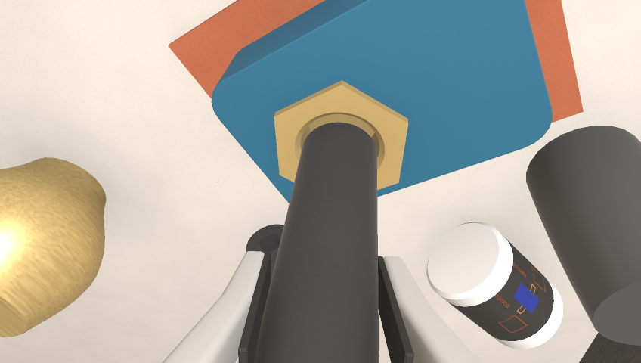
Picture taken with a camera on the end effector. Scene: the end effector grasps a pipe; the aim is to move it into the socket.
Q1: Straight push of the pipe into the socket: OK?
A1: Yes. It's lined up and straight, so push it straight in.
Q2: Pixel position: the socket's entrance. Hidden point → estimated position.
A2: (339, 151)
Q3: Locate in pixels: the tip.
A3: (339, 154)
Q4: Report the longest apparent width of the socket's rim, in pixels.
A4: 80 px
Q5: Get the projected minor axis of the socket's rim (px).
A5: 64 px
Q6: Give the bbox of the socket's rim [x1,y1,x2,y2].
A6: [300, 117, 379, 181]
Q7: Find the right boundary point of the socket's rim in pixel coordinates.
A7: (379, 155)
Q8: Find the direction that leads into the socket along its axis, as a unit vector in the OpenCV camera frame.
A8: [0.10, -0.65, 0.75]
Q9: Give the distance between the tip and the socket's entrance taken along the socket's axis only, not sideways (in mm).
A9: 1.7 mm
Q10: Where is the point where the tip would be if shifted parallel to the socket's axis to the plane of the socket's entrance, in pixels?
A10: (339, 151)
